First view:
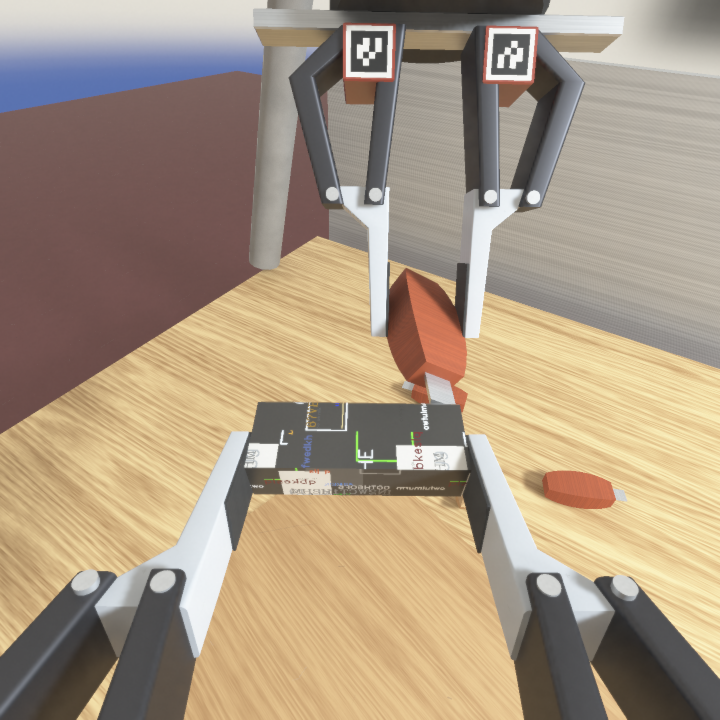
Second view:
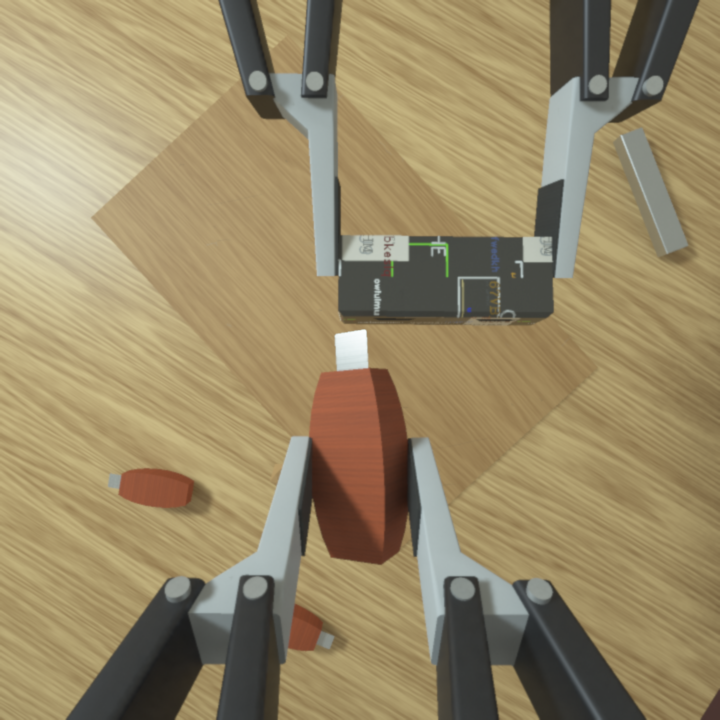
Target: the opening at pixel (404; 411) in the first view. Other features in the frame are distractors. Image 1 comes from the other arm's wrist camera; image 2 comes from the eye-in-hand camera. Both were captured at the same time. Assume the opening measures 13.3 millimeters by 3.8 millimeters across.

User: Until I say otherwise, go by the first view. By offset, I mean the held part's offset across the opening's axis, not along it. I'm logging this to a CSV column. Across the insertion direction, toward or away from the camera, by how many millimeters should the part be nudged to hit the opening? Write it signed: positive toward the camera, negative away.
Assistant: 4.1

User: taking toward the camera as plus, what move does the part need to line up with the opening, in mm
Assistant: +4.1 mm

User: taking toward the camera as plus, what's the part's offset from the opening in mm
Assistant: -4.1 mm

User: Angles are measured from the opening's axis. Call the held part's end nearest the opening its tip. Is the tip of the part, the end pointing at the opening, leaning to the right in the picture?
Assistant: Yes

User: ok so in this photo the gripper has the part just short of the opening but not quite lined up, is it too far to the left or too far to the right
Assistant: too far to the right

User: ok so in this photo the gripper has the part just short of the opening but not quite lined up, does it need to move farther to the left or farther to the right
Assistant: farther to the left
